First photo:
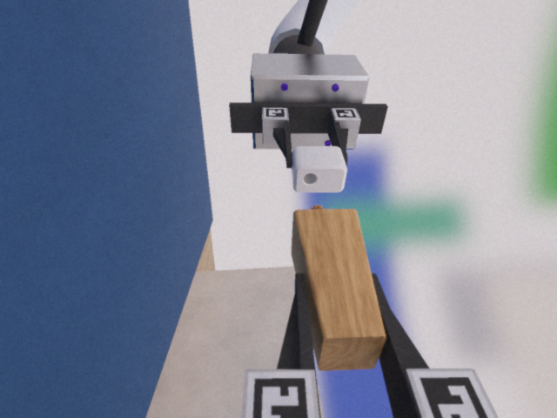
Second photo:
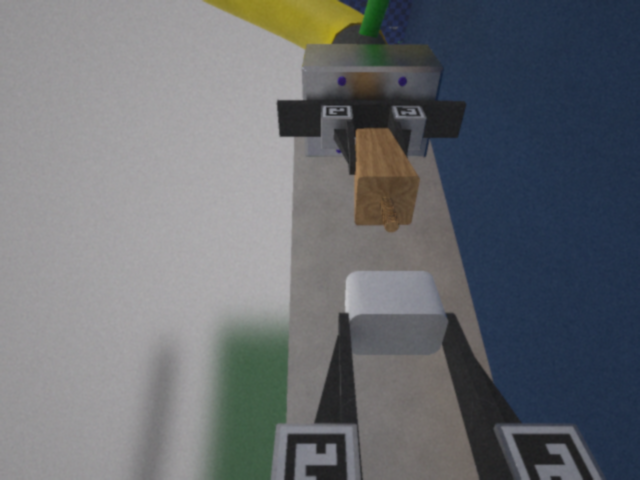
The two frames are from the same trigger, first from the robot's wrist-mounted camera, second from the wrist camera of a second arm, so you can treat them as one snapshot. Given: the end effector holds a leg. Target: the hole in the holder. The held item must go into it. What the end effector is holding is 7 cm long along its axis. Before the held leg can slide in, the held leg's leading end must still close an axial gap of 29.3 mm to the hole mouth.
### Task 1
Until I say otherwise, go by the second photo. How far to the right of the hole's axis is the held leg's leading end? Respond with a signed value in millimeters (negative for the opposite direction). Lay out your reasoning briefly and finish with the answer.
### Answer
Tip at [392, 227], hole at [403, 286]
Gap along the axis ≈ 29.3 mm
Pushed straight in, it lands at [405, 277]
Its miss has a component of 3.9 px right
Scale that way ≈ 3.03 px/mm
Offset = 3.9 / 3.03 = 1.3 mm
Answer: 1.3
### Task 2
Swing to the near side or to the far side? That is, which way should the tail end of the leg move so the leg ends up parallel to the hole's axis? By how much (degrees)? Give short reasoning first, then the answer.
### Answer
Tip at [392, 227]
50 mm back along its center line: [376, 163]
If it were straight, that would be at [377, 171]
The difference has a component of 8.2 px to the near side
At about 1.81 px/mm, that's 8.2 / 1.81 = 4.5 mm
Its tail end leans asin(4.5 / 50) = 5° that way, so its tip points to the far side
Answer: 5 degrees to the far side
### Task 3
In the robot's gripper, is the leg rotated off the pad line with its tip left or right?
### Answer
right
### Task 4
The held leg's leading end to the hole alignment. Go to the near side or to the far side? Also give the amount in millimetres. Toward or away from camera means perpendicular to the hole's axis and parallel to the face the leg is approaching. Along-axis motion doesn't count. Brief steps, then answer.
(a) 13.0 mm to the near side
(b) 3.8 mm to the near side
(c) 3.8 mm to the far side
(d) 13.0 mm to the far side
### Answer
The second photo: tip at [392, 227], hole at [403, 286]
The first photo: tip at [316, 209], hole at [310, 179]
Let g be the gap along the axis, d the offset away from the second photo's camera, and s the offset to the right in the second photo
s ≈ 1.3 mm
In the second photo it looks 23.5 mm out along the axis: 0.71 g - 0.71 d + 0.01 s = 23.5
In the first photo it looks 14.4 mm out along the axis: 0.6 g + 0.69 d - 0.4 s = 14.4
Solving: g = 29.3 mm, d = -3.8 mm
Answer: c
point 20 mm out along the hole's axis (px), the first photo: [314, 203]
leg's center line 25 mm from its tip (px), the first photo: [325, 247]
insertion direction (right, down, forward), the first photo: [-0.03, -0.66, 0.75]
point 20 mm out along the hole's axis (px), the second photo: [394, 250]
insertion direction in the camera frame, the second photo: [0.00, 0.59, -0.81]
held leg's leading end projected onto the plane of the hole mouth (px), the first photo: [310, 173]
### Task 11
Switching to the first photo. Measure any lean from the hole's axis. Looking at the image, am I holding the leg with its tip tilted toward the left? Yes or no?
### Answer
Yes
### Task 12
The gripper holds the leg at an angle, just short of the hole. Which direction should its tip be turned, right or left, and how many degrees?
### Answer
Right, 2 degrees
